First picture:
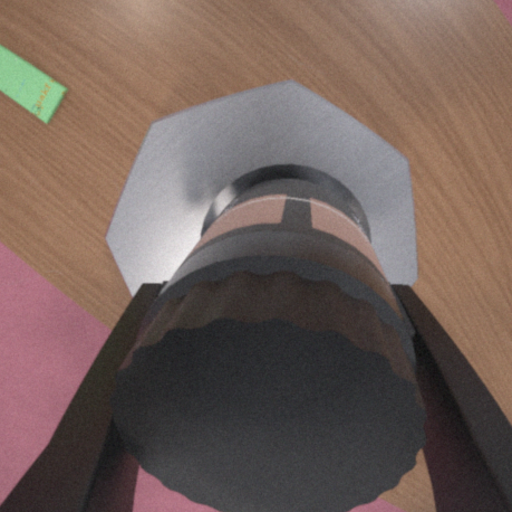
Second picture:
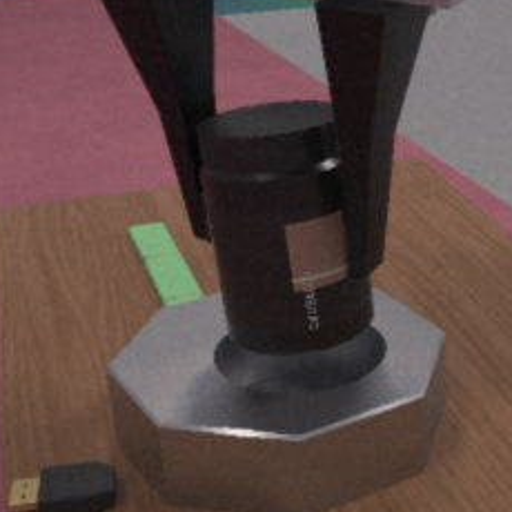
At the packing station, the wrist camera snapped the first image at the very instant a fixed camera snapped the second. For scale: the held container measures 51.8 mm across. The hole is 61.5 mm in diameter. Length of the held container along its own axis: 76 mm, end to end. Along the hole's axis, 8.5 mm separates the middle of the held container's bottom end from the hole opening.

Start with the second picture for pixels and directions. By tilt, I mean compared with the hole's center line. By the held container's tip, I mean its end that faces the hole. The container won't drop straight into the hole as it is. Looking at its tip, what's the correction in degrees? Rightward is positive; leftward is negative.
-5°
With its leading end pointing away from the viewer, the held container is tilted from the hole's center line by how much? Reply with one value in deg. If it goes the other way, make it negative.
-3
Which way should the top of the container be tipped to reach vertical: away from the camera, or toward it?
toward
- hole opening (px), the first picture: [286, 251]
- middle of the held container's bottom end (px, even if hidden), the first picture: [288, 255]
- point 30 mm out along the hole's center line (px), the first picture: [292, 292]
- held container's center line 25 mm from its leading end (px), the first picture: [284, 292]
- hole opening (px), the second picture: [300, 349]
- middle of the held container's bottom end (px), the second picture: [302, 326]
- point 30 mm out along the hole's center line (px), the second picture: [296, 272]
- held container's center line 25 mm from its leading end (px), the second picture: [292, 260]
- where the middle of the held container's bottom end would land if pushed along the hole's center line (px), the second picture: [303, 347]
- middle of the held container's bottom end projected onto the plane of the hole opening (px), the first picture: [287, 246]
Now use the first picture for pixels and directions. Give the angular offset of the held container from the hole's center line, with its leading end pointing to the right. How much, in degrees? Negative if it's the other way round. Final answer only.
6
